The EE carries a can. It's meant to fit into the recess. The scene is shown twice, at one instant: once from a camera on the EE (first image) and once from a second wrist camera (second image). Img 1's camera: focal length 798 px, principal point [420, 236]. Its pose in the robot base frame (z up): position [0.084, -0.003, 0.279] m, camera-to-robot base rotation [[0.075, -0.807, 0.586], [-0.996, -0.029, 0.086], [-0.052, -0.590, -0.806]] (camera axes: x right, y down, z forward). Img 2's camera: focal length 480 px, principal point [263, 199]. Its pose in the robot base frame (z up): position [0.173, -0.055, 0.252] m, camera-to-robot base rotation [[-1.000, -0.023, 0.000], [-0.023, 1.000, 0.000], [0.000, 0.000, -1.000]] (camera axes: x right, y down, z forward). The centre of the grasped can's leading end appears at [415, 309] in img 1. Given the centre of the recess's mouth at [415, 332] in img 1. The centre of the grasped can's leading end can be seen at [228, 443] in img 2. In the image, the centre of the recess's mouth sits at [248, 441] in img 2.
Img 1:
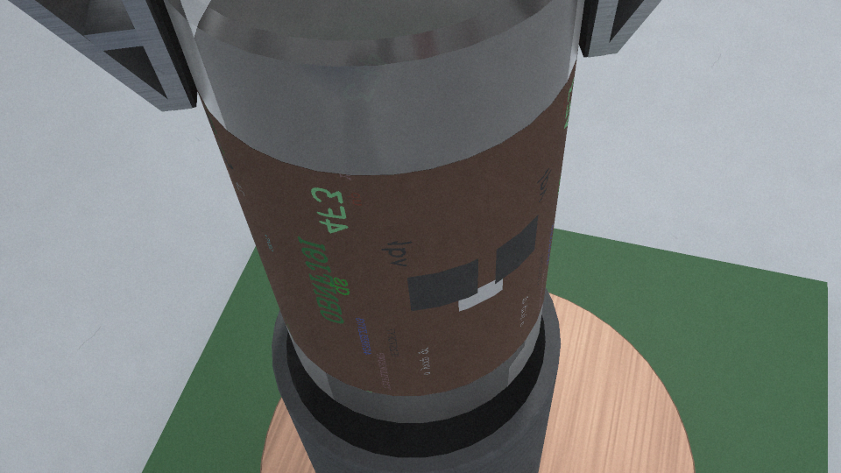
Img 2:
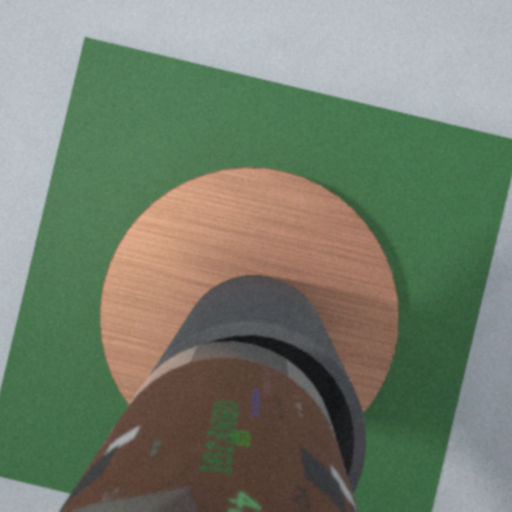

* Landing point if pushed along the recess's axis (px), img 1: [415, 311]
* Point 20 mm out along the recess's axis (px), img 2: [245, 482]
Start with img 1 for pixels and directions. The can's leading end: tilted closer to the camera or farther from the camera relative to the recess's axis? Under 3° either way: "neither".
neither
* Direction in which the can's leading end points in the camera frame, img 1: [0.05, 0.59, 0.81]
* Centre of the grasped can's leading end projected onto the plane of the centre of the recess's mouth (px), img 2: [228, 441]
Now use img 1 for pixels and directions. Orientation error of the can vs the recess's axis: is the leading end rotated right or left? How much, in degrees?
0°
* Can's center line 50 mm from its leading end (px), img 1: [400, 171]
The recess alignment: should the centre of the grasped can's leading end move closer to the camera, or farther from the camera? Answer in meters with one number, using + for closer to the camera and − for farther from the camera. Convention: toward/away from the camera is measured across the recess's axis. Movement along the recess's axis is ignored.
0.0056
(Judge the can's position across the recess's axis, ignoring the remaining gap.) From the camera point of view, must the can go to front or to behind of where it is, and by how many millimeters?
To front, 5.6 mm
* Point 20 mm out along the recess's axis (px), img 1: [409, 286]
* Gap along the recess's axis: 0.0012 m
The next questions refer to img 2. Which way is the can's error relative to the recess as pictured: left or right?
Left
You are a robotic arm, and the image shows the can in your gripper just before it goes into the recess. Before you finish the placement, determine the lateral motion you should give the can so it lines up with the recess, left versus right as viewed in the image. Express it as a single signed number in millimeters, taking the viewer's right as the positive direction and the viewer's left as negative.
+5.6 mm
